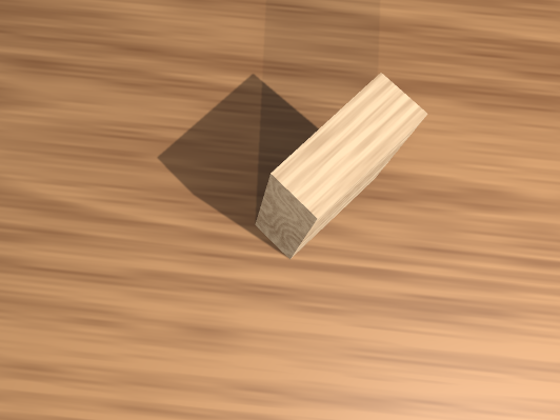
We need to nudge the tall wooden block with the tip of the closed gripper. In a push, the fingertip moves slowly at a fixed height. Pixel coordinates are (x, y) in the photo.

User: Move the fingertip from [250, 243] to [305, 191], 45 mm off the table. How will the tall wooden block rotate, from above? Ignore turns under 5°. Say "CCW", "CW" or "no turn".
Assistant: no turn
